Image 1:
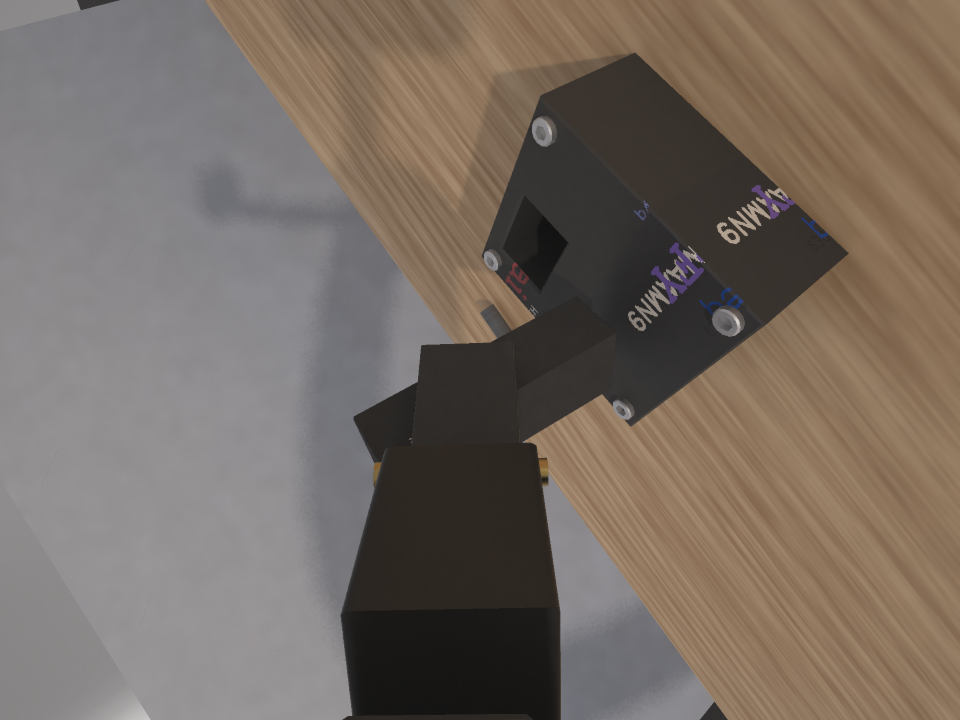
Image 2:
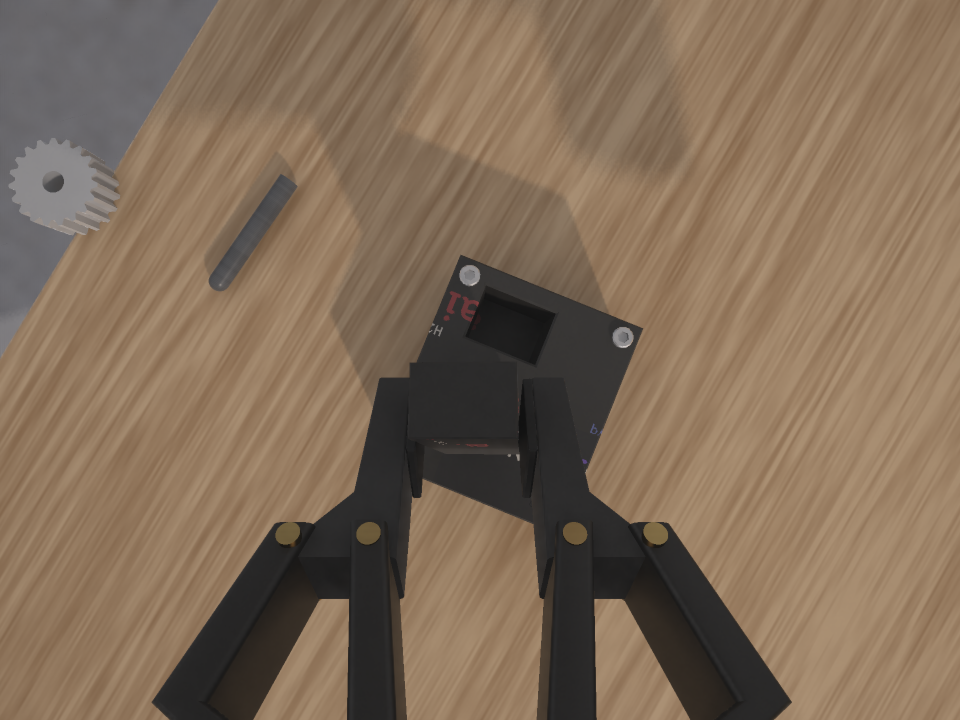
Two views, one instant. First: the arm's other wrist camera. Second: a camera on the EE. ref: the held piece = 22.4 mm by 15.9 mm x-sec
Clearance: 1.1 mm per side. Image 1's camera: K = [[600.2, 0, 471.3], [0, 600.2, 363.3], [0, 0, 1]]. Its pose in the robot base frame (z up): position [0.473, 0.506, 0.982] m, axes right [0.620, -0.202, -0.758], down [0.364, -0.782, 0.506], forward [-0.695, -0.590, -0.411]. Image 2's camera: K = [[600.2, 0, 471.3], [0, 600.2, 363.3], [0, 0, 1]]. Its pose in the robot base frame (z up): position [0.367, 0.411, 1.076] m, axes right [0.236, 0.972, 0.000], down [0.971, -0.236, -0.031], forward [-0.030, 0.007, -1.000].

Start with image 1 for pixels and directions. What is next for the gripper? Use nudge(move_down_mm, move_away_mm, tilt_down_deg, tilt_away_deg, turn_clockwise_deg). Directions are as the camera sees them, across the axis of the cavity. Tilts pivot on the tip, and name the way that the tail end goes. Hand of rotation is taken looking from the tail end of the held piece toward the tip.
nudge(-31.6, 12.4, 5, -10, 22)
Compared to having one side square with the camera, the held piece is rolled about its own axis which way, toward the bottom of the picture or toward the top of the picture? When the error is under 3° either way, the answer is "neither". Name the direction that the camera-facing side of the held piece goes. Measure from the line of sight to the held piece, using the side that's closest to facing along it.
Up
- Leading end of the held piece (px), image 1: (594, 343)
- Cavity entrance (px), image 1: (531, 246)
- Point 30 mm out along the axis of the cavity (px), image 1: (449, 294)
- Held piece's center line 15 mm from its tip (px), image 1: (548, 369)
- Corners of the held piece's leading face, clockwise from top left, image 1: (576, 295), (617, 332), (612, 388), (575, 352)
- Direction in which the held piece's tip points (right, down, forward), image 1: [0.85, -0.46, 0.25]
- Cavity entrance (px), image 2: (510, 324)
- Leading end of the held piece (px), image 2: (483, 428)
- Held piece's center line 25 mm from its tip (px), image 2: (476, 419)
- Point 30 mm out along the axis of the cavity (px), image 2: (517, 314)
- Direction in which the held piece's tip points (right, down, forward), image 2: [0.08, 0.20, 0.98]
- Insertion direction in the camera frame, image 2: [0.00, 0.03, 1.00]
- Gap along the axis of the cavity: 8.5 mm
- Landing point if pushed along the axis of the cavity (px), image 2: (482, 426)
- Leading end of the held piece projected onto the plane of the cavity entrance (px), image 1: (616, 327)
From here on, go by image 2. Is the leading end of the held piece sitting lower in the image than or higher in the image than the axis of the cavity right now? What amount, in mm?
32.7 mm lower
